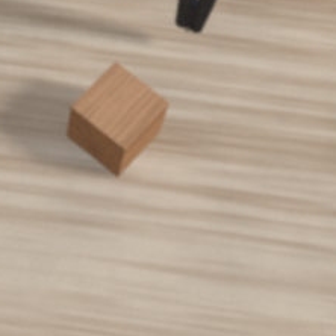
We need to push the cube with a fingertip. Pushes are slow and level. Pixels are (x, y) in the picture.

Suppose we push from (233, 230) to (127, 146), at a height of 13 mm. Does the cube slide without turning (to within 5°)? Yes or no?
No
